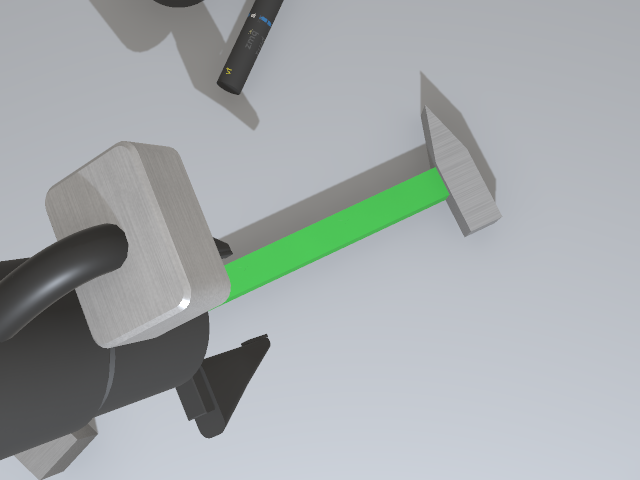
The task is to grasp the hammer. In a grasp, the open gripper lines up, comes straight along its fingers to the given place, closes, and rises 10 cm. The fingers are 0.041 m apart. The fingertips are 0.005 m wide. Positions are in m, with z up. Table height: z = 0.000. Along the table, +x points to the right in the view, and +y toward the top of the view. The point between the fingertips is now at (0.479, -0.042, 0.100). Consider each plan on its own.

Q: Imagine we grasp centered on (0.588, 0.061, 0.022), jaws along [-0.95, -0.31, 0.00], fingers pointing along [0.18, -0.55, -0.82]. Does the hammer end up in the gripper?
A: No

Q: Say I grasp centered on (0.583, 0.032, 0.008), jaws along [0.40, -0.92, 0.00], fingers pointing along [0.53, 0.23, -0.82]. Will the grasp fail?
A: No

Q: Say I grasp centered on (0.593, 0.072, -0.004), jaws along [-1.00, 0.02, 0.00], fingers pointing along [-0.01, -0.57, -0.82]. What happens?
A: A finger hits the table on the way in.
